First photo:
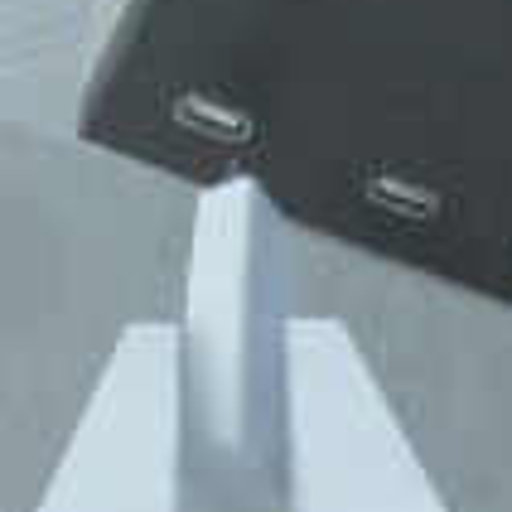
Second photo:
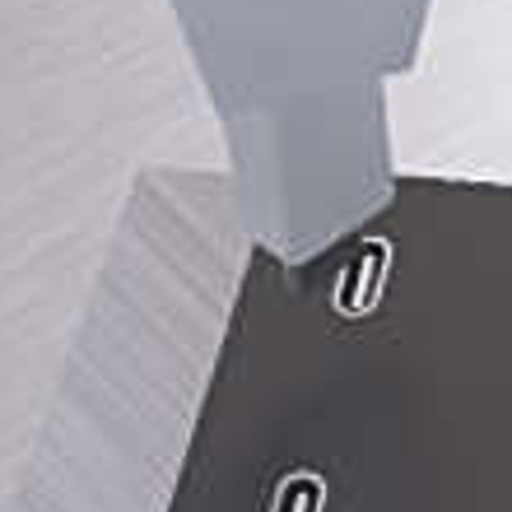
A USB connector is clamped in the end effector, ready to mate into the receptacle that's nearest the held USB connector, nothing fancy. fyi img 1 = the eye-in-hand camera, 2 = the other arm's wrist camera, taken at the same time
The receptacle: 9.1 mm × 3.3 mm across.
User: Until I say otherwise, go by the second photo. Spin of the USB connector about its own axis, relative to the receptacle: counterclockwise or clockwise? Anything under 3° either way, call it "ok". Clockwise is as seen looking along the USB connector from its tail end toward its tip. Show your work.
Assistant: Across its tip, its midline runs from [292, 293] to [360, 245]
Matched to the receptacle, that would run from [316, 302] to [336, 237]
So it's rolled about 35° clockwise
Final answer: clockwise
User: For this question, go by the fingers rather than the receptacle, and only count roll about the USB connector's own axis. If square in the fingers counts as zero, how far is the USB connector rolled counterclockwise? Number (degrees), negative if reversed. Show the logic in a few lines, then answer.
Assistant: Across its tip, its midline runs from [292, 293] to [360, 245]
Square in the fingers, that would run from [282, 281] to [370, 258]
So it's rolled about 27° counterclockwise
Final answer: 27
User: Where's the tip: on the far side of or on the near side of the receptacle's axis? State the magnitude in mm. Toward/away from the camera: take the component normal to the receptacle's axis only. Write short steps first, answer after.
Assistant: The second photo: tip at [326, 269], receptacle at [362, 275]
The first photo: tip at [250, 181], receptacle at [213, 119]
Let g be the gap along the axis, d the offset away from the second photo's camera, and s the offset to the right in the second photo
s ≈ -3.1 mm
In the second photo it looks 1.0 mm out along the axis: 0.67 g + 0.74 d + 0.01 s = 1.0
In the first photo it looks 4.8 mm across the axis (right is positive): -0.99 d + 0.13 s = 4.8
Solving: g = 7.3 mm, d = -5.3 mm
Final answer: near side, 5.3 mm
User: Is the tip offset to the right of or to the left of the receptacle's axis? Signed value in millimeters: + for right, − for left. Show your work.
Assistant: Tip at [326, 269], receptacle at [362, 275]
Gap along the axis ≈ 7.3 mm
Pushed straight in, it lands at [334, 322]
Its miss has a component of 34.3 px left
Scale that way ≈ 10.9 px/mm
Offset = 34.3 / 10.9 = 3.1 mm
Final answer: -3.1
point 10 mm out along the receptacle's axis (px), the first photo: [212, 170]
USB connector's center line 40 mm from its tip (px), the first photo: [234, 432]
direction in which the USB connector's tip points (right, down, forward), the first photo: [0.03, -0.74, 0.67]
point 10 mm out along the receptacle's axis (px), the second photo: [353, 203]
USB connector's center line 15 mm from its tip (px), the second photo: [310, 148]
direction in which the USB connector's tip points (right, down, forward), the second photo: [-0.05, 0.73, 0.68]
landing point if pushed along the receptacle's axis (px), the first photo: [250, 144]
